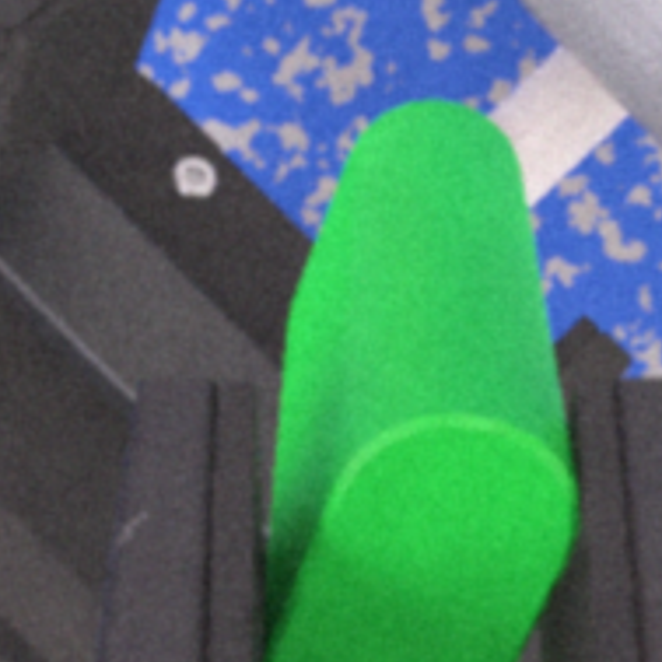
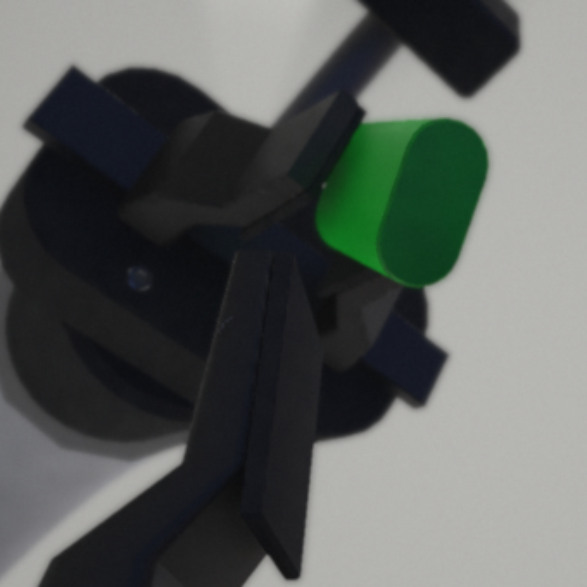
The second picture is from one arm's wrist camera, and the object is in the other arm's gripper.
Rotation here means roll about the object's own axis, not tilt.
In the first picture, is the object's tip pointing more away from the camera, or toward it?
away
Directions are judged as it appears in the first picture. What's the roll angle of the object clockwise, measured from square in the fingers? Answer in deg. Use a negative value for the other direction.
19.2
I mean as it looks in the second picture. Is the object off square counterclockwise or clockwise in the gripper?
counterclockwise
